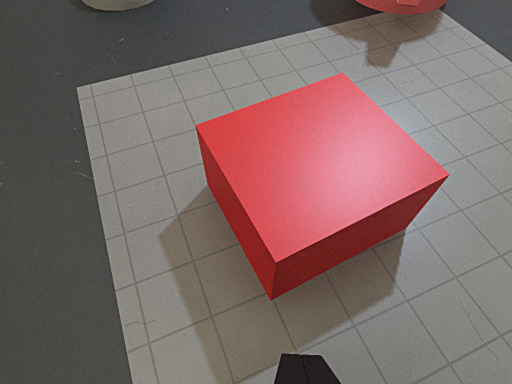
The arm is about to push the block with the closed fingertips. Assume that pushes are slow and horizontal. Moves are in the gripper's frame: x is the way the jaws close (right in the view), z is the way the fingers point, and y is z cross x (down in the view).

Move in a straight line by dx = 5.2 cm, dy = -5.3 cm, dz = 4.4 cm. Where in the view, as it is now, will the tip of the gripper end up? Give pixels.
(421, 189)

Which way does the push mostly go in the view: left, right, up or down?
up

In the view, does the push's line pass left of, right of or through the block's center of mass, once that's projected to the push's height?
Right of it

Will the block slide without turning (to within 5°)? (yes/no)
no
